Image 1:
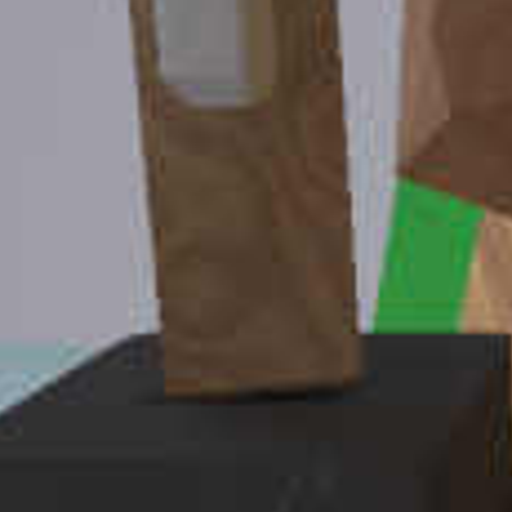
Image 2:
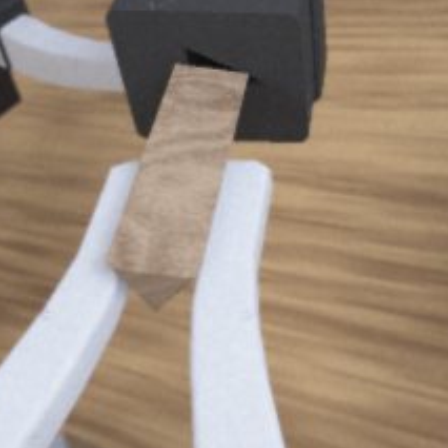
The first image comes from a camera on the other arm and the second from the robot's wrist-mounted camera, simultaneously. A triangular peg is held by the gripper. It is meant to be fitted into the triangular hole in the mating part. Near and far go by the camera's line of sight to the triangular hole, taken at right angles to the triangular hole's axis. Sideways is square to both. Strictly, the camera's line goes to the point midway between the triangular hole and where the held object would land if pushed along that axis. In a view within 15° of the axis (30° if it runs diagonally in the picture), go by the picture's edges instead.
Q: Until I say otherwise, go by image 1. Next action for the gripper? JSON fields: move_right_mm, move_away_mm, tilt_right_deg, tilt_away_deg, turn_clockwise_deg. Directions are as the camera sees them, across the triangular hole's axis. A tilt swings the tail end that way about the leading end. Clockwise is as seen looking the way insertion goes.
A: {"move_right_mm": 0.0, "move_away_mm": 0.1, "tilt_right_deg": 0, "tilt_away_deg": 0, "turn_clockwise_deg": 21}
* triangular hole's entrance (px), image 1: (262,385)
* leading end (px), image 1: (262,383)
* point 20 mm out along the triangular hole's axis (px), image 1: (238,90)
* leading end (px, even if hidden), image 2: (212,82)
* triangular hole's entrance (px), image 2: (213,81)
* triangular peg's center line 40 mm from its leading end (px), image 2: (156,272)
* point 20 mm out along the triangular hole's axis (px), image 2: (188,164)
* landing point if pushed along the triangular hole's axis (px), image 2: (212,81)
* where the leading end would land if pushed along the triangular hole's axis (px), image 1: (262,385)
